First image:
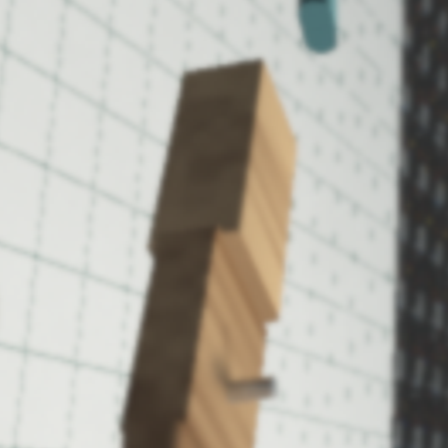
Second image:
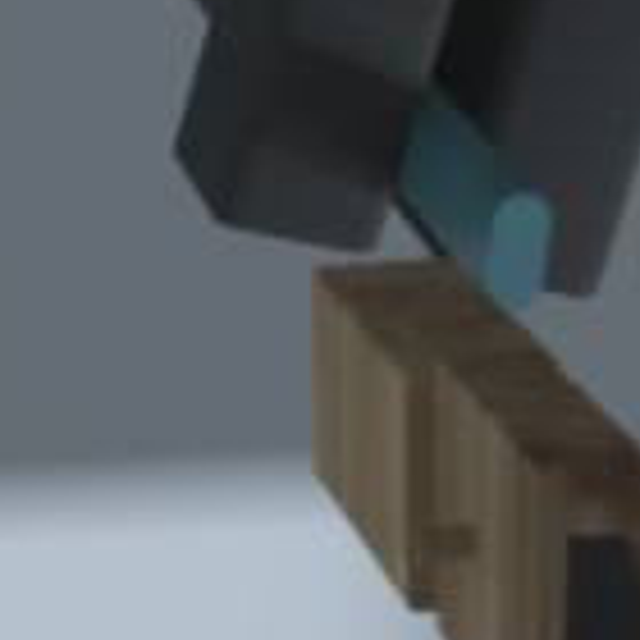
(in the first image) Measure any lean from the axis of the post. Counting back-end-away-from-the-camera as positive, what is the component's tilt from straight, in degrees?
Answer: -6 degrees

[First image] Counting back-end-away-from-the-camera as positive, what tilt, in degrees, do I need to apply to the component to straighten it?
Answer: 6 degrees

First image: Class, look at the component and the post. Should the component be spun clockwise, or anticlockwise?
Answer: clockwise

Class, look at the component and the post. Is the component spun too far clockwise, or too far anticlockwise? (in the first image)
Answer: anticlockwise

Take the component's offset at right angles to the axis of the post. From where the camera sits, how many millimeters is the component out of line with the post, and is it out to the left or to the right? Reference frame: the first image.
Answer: 7.1 mm, to the left

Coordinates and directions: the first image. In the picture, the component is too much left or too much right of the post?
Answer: Too much left

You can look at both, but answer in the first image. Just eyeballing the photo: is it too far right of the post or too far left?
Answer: It's too far left.

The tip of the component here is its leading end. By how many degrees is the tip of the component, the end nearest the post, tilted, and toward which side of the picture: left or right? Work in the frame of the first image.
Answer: 3° to the right

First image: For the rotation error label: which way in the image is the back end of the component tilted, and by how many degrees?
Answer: Left, 3°

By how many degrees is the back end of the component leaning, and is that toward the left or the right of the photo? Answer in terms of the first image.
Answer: 3°, toward the left.

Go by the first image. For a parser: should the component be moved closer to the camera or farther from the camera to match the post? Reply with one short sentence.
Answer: It should be moved closer to the camera.

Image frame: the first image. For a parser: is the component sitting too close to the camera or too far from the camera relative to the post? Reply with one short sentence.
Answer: It is too far from the camera.
